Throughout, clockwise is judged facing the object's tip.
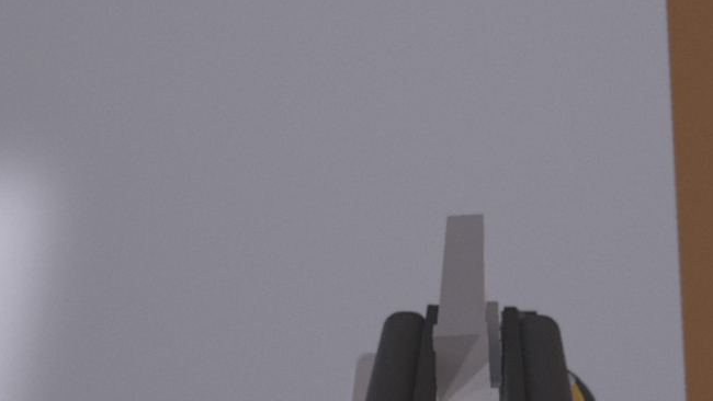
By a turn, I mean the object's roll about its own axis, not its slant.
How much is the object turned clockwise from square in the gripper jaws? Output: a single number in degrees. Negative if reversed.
5
